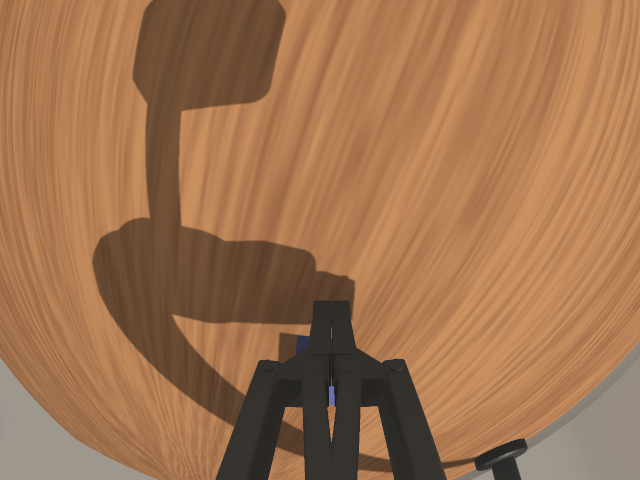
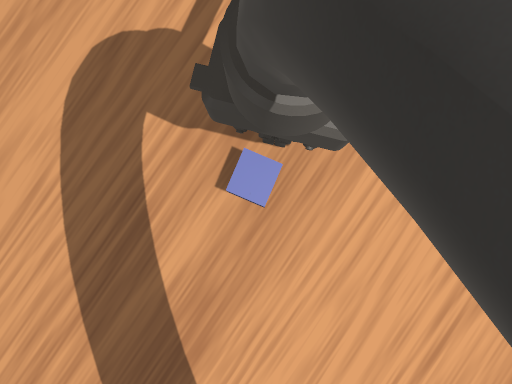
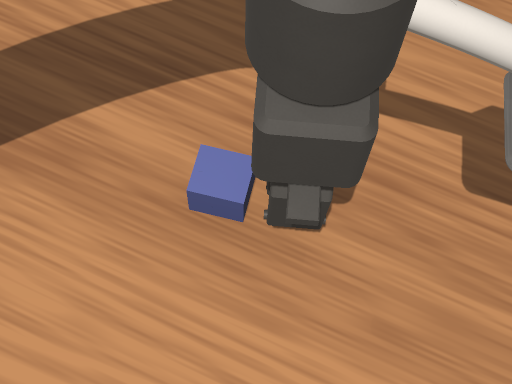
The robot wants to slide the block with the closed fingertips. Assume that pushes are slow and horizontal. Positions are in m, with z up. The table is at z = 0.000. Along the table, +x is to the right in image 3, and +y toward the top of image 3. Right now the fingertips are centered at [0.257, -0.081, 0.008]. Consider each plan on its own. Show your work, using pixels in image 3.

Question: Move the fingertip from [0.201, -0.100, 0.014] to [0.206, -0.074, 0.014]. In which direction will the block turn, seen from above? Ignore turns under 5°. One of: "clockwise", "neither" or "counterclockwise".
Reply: Center of mass: [222, 183]
Path: [177, 234] to [191, 186]
Looking along the push, its line passes 0.015 m left of the center of mass.
Pushing on the left turns it clockwise.
Answer: clockwise

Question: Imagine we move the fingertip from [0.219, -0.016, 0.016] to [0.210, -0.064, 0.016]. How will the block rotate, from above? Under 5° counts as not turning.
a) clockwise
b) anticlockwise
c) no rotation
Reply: Center of mass: [222, 183]
Path: [217, 86] to [198, 166]
Looking along the push, its line passes 0.013 m right of the center of mass.
Pushing on the right turns it counterclockwise.
Answer: b

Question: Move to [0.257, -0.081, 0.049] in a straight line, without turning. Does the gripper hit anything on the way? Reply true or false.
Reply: Path of the gripper's tip: [292, 204] to [298, 169]
Height above the table: 0.008 m to 0.049 m
Nothing is in the way.
Answer: false

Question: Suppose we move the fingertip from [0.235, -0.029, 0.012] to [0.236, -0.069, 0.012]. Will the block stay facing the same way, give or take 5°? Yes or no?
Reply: Center of mass: [222, 183]
Path: [249, 109] to [249, 178]
Looking along the push, its line passes 0.014 m left of the center of mass.
Pushing on the left turns it clockwise.
Answer: No

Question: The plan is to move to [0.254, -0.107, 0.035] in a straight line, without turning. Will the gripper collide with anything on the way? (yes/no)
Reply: Path of the gripper's tip: [292, 204] to [290, 233]
Height above the table: 0.008 m to 0.035 m
Nothing is in the way.
Answer: no

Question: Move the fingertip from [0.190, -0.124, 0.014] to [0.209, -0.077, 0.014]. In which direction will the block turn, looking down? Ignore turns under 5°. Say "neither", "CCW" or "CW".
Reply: Center of mass: [222, 183]
Path: [153, 281] to [196, 190]
Looking along the push, its line passes 0.010 m left of the center of mass.
Pushing on the left turns it clockwise.
Answer: CW
